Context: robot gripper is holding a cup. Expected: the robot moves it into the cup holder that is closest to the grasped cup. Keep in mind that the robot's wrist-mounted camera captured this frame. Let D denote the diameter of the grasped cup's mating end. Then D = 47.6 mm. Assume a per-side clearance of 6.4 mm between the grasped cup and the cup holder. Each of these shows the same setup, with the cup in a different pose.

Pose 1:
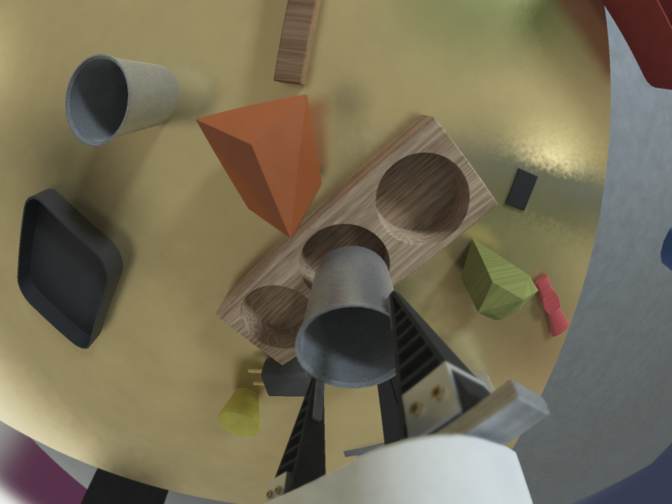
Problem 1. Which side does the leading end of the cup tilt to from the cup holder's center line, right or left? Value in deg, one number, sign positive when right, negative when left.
0
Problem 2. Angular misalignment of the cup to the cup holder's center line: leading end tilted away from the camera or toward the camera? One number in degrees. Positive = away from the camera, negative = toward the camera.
0
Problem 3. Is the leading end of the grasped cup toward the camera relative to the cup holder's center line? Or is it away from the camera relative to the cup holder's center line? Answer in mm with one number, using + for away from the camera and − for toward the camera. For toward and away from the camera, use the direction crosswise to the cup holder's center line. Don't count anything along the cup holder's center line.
+3.8
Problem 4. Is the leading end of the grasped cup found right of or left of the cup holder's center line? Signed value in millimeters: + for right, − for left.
+4.9
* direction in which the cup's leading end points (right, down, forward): [0.03, -0.45, 0.89]

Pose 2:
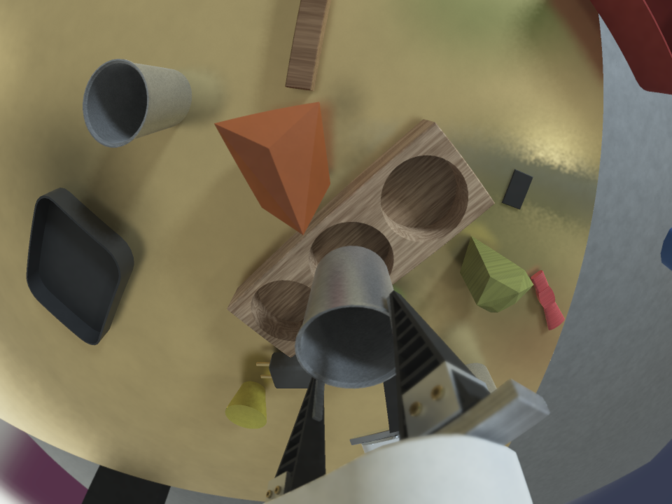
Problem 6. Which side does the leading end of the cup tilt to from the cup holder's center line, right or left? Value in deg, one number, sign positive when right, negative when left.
0
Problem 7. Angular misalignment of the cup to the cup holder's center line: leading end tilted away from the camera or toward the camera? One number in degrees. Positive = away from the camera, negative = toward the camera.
0
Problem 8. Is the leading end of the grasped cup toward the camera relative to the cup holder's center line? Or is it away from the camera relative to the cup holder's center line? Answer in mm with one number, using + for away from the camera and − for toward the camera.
0.0
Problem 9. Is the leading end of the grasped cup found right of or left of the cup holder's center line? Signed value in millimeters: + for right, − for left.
0.0
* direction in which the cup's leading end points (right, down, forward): [0.03, -0.45, 0.89]

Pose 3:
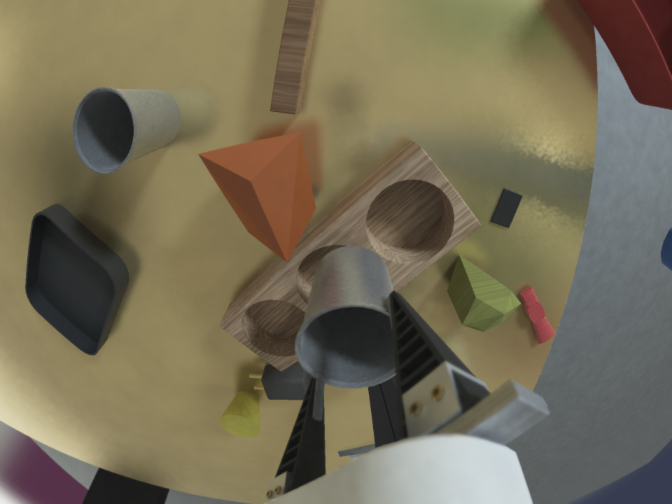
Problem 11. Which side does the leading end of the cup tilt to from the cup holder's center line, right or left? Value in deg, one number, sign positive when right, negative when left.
0
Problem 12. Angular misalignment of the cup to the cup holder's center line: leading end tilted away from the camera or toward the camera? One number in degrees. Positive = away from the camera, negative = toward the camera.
0
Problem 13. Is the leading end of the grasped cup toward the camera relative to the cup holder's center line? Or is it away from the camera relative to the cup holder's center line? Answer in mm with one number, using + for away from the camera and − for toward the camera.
-15.4
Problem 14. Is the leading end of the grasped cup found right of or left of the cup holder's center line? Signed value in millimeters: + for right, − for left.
+9.4
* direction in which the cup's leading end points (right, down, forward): [0.03, -0.45, 0.89]
